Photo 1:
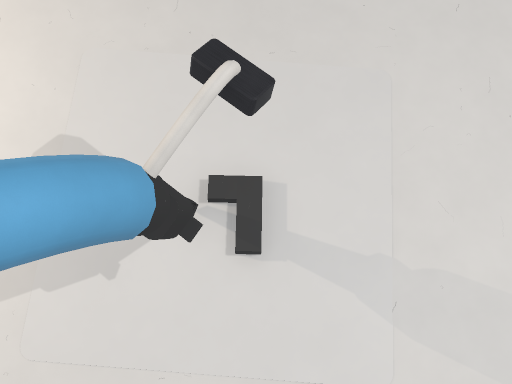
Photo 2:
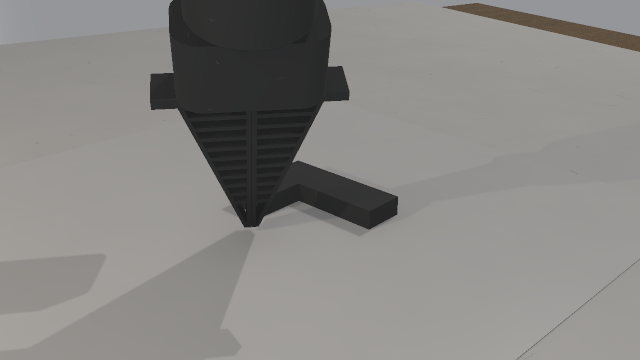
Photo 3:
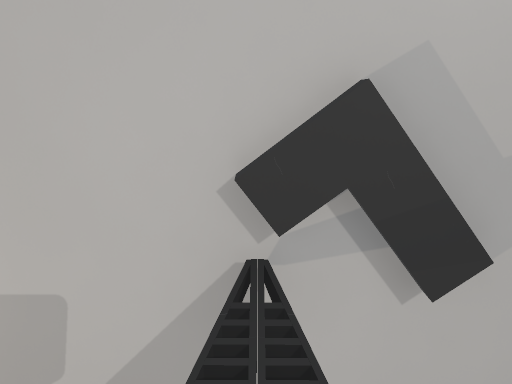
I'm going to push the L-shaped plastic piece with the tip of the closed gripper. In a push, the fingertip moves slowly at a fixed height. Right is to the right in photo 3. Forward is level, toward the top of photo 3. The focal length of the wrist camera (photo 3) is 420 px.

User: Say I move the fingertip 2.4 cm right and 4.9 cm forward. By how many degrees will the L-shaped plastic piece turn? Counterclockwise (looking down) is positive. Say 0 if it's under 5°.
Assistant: -37
